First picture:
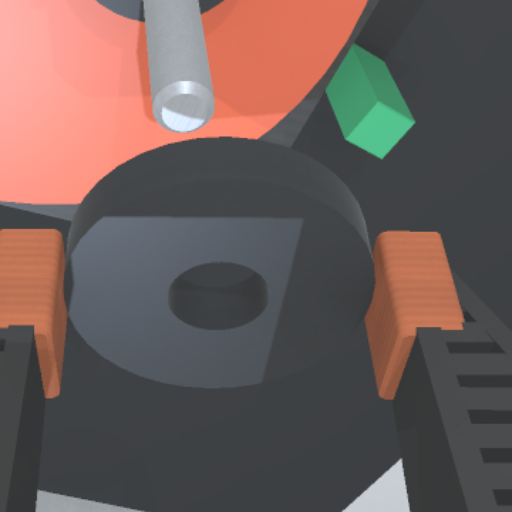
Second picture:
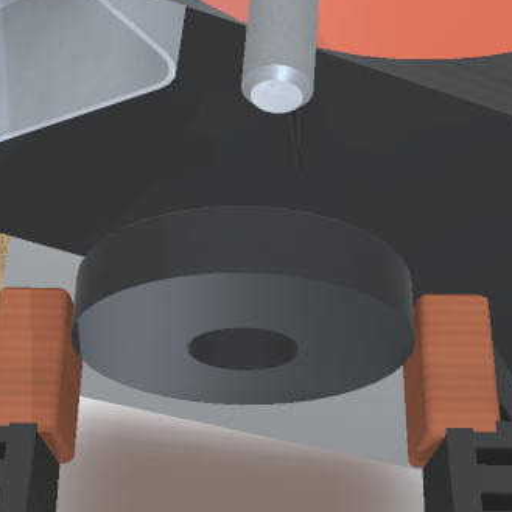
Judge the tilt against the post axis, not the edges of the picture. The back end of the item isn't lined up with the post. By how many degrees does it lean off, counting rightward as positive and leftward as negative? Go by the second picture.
+4°
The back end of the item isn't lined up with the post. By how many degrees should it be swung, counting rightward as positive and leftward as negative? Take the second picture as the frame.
-4°
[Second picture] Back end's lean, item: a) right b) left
a
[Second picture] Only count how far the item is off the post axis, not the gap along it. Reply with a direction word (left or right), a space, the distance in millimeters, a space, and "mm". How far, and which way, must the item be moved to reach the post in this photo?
right 2.0 mm
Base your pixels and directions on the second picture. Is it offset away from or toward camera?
Toward
